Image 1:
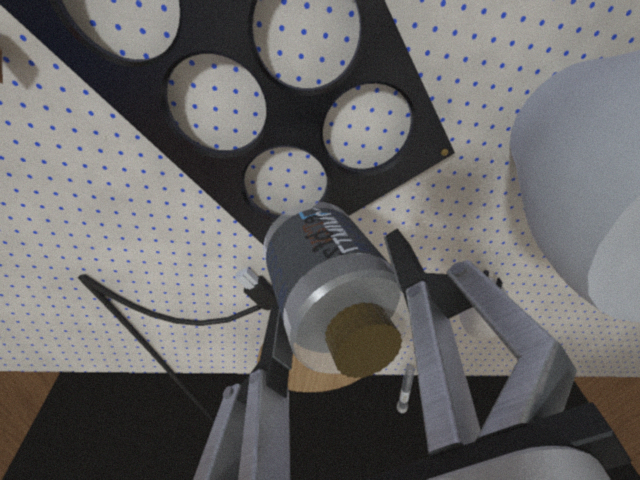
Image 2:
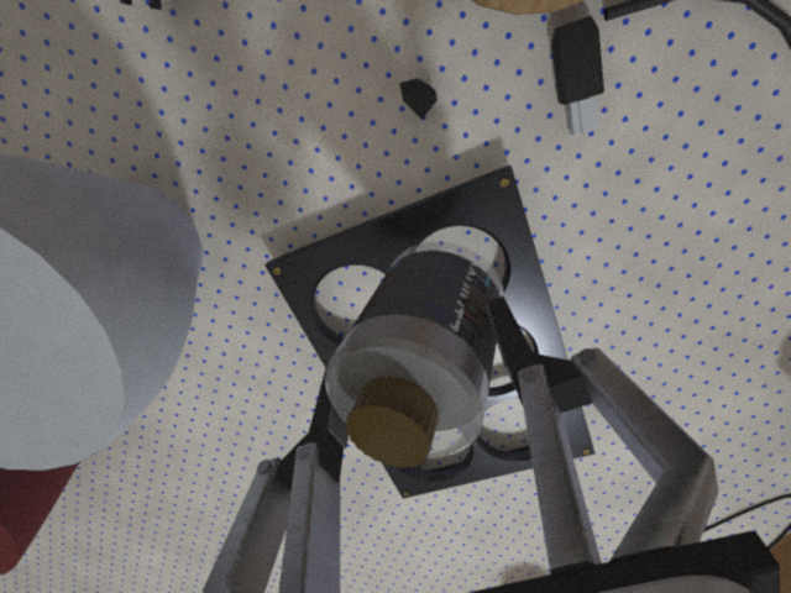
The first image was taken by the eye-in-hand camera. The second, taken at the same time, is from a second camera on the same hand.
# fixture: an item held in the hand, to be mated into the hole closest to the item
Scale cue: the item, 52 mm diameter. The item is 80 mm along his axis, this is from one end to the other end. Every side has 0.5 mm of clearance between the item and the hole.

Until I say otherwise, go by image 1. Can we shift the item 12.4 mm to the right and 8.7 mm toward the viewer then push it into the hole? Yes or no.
No. That move goes the wrong way. Tilt the item's tail end 12° to the left and 10° away from the viewer, pivoting on its leading end. Shift the item 12.4 mm to the left and 8.7 mm toward the viewer. Then push it straight in.
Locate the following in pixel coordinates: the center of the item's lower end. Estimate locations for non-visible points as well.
(310, 244)
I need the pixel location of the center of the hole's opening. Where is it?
(286, 187)
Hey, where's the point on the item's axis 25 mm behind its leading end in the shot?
(323, 268)
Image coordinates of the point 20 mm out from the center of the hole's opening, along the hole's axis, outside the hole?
(286, 205)
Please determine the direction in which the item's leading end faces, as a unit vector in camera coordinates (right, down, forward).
[-0.29, -0.47, 0.83]
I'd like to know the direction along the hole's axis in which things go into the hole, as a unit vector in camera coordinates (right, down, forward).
[-0.08, -0.63, 0.77]
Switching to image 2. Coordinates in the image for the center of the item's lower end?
(443, 293)
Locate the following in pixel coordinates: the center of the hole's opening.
(458, 274)
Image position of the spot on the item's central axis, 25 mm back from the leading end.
(430, 326)
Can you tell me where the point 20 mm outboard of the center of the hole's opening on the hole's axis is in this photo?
(460, 290)
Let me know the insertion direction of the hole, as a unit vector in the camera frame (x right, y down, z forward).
[0.06, -0.45, 0.89]
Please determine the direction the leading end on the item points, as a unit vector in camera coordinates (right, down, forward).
[0.30, -0.53, 0.79]
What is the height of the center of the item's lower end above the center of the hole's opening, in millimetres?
46.6
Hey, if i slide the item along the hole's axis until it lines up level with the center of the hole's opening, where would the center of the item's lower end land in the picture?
(440, 254)
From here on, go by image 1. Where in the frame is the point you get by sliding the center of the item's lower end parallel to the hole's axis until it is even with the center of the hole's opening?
(305, 198)
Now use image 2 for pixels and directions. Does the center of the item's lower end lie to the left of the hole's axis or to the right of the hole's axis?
left
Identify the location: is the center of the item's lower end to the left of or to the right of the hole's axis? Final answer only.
left
